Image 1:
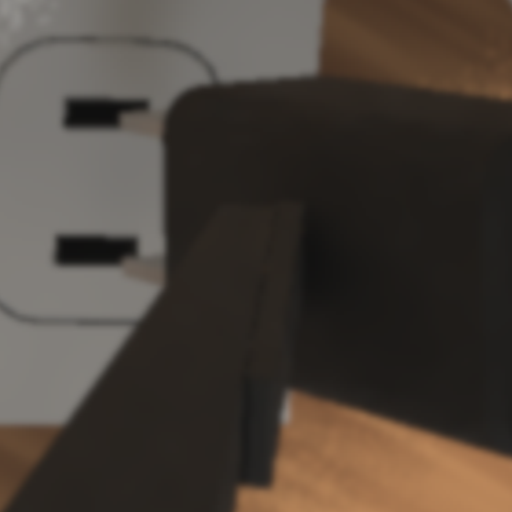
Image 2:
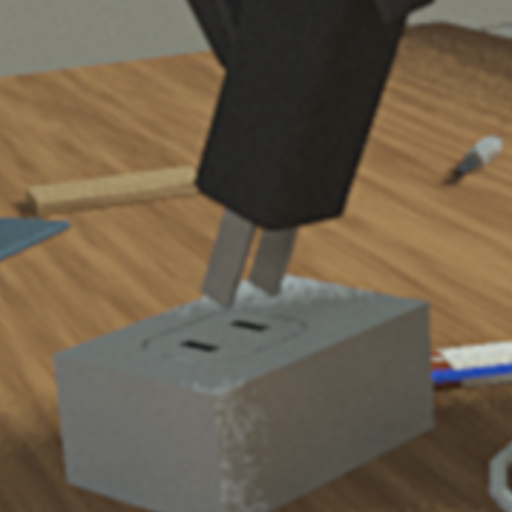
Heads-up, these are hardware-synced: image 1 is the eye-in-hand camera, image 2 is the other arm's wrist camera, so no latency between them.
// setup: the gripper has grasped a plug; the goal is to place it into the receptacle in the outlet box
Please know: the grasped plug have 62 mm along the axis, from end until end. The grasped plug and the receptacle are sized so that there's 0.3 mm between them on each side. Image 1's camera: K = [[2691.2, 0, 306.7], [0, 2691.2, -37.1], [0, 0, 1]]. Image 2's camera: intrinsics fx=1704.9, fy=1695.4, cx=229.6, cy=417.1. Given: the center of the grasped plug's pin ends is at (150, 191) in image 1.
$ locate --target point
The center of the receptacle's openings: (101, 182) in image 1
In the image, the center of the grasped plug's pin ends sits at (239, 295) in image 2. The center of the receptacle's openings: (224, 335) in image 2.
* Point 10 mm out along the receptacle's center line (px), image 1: (119, 211)
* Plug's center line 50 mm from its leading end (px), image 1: (499, 267)
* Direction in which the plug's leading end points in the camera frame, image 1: [-0.55, -0.04, 0.83]
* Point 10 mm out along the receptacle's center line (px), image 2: (220, 280)
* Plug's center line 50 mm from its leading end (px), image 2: (324, 17)
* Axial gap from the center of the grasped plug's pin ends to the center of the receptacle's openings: 7 mm
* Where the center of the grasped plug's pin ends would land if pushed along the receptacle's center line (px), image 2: (242, 336)
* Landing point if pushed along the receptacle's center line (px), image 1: (135, 170)
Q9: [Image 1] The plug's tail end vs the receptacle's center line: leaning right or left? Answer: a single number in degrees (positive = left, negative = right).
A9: -20
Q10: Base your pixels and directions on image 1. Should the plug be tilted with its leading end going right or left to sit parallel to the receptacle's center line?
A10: Right
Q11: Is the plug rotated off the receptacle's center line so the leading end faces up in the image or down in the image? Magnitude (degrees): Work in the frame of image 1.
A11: Down, 6°
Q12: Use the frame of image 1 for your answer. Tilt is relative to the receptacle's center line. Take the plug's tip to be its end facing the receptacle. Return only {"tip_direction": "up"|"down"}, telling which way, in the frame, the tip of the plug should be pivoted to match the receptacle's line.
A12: {"tip_direction": "up"}
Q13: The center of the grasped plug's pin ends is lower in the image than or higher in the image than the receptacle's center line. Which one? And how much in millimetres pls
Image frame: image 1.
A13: Higher, 1 mm
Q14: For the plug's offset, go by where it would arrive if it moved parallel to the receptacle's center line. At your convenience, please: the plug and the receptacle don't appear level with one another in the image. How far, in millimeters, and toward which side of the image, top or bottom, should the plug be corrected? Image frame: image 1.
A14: Toward the bottom, 1 mm
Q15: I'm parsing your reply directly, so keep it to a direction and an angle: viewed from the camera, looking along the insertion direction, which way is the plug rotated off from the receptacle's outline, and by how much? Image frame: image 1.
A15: counterclockwise 3°
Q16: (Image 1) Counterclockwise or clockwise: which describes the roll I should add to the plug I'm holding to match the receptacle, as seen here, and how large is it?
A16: Clockwise, 3°.
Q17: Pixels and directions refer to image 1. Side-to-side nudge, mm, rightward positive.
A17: -3 mm
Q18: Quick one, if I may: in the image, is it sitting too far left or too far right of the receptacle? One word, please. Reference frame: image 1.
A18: right
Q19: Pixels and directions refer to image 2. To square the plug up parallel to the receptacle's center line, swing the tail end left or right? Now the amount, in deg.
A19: Left, 20°
